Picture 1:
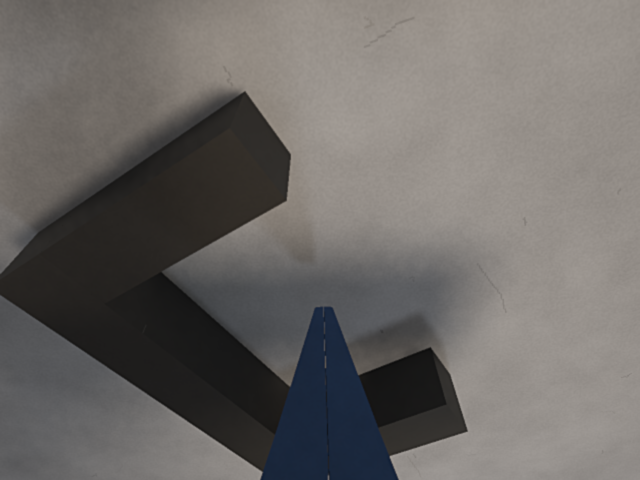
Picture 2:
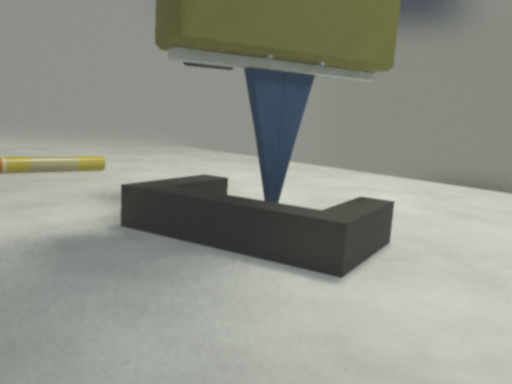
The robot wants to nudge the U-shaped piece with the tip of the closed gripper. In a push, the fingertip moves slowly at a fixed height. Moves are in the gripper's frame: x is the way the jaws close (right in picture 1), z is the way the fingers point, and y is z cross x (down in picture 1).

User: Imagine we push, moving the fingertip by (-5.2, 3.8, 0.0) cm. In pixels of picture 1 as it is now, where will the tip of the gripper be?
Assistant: (180, 389)

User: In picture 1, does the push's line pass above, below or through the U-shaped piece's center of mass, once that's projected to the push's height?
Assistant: Through it

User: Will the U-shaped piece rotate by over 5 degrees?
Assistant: No.
